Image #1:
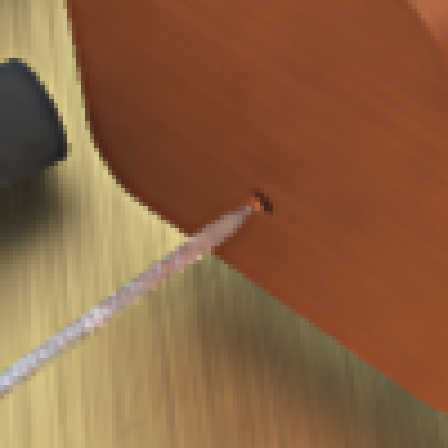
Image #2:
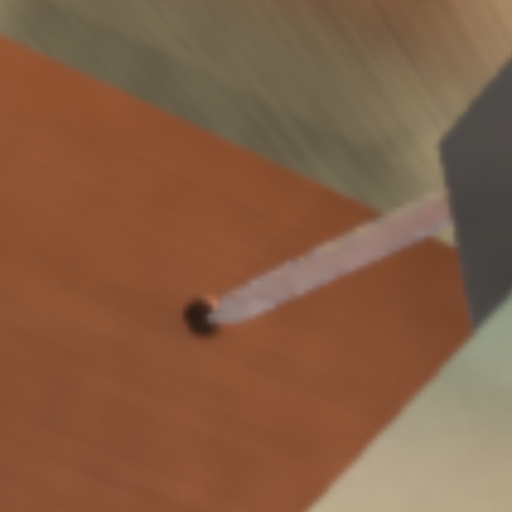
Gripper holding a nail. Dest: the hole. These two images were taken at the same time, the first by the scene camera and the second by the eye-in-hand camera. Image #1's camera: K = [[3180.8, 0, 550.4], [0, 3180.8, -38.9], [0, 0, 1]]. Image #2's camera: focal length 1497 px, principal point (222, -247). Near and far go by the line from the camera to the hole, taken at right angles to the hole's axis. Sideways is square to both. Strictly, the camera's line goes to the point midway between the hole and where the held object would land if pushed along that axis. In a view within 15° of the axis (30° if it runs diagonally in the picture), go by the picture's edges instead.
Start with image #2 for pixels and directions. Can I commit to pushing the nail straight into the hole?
Yes. It's lined up and straight, so guide it straight in.
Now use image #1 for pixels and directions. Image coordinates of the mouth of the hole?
(261, 203)
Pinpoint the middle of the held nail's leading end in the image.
(252, 207)
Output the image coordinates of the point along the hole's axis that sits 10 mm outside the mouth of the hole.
(193, 252)
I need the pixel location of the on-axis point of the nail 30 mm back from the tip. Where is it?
(40, 358)
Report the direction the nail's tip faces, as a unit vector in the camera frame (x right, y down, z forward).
[0.69, -0.49, 0.54]
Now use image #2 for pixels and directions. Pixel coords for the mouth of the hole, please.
(203, 316)
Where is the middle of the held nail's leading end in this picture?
(210, 318)
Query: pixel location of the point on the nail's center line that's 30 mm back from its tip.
(423, 216)
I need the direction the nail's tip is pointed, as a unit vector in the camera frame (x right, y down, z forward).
[-0.46, 0.50, 0.74]
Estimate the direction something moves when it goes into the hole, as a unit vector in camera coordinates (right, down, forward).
[-0.46, 0.50, 0.74]
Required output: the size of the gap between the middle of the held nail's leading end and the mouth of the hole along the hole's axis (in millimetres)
1 mm
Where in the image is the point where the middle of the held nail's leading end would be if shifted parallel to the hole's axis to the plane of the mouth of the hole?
(202, 322)
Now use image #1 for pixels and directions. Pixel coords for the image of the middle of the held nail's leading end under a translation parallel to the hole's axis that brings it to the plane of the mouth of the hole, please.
(261, 200)
